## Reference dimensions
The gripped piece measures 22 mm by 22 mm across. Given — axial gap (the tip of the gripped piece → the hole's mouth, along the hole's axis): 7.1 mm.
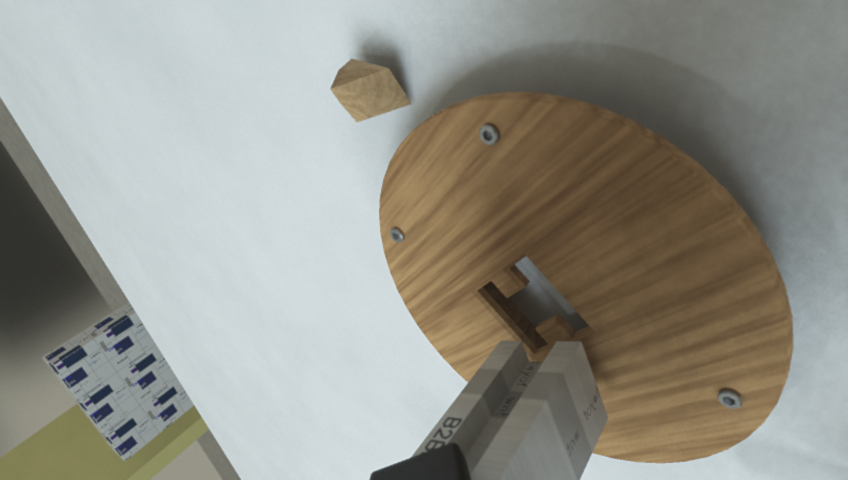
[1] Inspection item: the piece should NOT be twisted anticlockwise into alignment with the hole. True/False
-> False
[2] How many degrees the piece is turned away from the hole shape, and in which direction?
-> 26° clockwise
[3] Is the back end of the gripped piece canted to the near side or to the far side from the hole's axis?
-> near side
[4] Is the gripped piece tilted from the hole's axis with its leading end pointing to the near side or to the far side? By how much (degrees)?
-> 7° to the far side
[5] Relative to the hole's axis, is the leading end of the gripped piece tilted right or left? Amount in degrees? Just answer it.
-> 2° left
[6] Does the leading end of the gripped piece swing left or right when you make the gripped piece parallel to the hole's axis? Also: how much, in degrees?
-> 2° right
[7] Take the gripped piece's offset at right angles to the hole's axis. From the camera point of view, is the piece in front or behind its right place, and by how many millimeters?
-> Behind, 5.6 mm
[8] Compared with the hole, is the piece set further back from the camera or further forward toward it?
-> Further back
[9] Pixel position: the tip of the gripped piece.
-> (554, 375)
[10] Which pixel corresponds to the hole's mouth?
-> (528, 310)
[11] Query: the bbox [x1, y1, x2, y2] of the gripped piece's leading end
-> [510, 341, 601, 409]
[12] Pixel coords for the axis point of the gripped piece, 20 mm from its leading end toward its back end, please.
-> (520, 431)
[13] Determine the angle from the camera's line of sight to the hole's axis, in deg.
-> 50
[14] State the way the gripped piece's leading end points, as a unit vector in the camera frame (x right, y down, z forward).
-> [0.55, -0.46, 0.70]
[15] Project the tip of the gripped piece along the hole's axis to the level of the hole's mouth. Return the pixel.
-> (567, 356)
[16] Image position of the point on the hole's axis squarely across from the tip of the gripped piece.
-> (514, 327)
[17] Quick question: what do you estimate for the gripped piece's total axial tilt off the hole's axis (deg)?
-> 7
